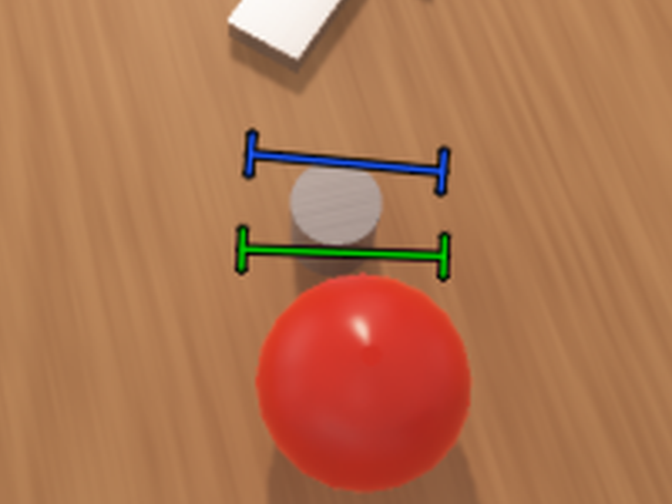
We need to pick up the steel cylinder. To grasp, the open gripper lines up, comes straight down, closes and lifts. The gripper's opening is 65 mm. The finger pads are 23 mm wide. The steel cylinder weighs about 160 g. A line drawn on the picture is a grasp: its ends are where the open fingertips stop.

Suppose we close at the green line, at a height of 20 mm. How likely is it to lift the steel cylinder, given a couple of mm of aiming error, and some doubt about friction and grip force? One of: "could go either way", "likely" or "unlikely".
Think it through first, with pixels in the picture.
Open fingertips: [242, 249] and [444, 256]
Way in: clear.
The fingers overlap it by 11 mm from their tips.
Width at the pads: 27 mm
Once gripped, the pads press on it about 10° from head-on.
Weight: about 160 g
Center of mass: [334, 219], 9 mm horizontally from the middle of where it's gripped
The pads can hold that.
Answer: likely
